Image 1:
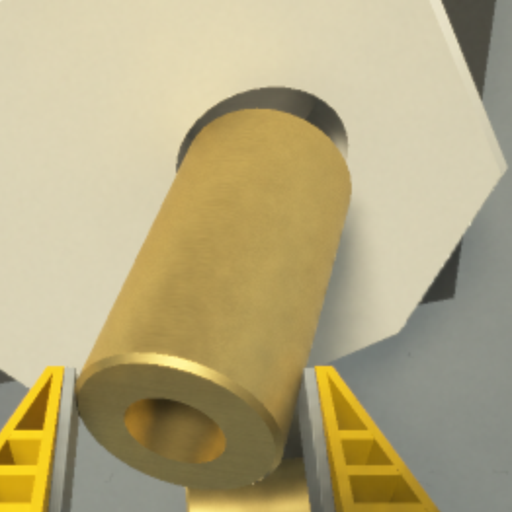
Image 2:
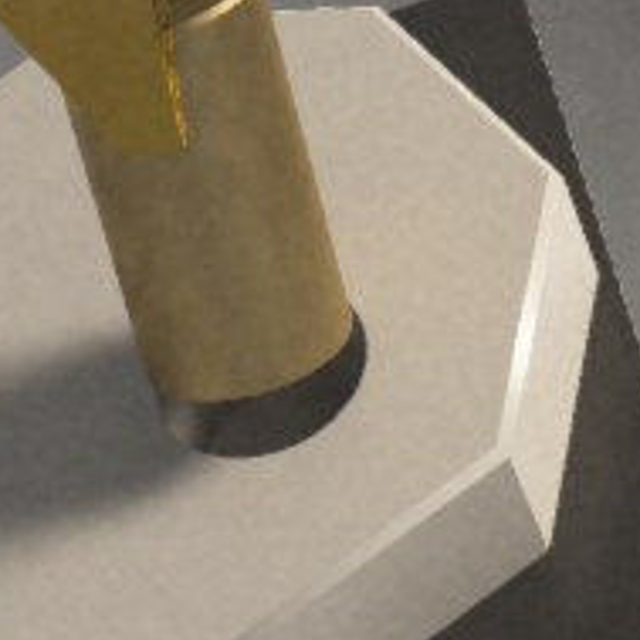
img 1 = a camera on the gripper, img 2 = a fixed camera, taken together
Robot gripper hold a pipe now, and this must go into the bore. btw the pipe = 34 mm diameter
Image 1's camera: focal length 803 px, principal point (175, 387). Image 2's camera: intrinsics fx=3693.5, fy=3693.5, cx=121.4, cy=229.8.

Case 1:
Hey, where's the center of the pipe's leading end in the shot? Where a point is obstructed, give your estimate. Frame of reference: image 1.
(266, 184)

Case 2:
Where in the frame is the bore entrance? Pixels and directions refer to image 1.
(261, 163)

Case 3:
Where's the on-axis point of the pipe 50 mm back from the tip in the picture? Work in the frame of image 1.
(197, 369)

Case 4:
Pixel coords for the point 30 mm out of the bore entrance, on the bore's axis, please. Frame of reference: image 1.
(286, 268)

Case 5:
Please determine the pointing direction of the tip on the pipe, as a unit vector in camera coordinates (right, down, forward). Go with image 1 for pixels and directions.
[0.29, -0.76, 0.58]

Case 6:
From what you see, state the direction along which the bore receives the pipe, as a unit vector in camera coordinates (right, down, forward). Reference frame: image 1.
[-0.09, -0.81, 0.58]

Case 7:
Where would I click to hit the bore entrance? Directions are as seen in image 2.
(260, 366)

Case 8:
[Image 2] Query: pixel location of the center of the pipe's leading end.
(248, 342)

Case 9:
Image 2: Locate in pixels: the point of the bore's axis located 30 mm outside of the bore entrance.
(204, 253)

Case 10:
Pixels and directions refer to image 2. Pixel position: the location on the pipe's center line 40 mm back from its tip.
(185, 122)

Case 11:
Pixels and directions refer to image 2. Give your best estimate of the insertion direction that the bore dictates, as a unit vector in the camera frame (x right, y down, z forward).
[0.31, 0.61, 0.73]

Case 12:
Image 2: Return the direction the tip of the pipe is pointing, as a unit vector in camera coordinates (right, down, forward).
[0.25, 0.86, 0.44]

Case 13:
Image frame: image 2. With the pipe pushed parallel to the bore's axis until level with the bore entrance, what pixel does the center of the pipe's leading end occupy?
(259, 366)

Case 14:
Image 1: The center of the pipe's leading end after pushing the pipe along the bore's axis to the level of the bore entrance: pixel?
(261, 163)

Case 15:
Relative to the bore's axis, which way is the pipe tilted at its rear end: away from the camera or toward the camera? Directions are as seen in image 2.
Away

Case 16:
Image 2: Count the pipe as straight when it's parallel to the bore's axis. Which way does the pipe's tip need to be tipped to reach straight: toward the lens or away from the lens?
Away from the lens, by 20°.

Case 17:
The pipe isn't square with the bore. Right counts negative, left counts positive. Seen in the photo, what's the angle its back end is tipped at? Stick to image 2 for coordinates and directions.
-9°

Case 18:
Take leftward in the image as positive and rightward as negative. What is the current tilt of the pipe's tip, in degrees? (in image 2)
9°

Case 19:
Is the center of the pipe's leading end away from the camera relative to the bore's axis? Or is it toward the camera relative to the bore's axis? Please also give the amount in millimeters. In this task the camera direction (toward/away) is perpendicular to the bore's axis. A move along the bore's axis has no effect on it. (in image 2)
Away, 0.1 mm

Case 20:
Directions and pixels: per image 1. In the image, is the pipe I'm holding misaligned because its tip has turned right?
Yes

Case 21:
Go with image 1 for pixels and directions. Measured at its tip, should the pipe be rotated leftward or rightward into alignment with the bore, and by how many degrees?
Leftward, 21°
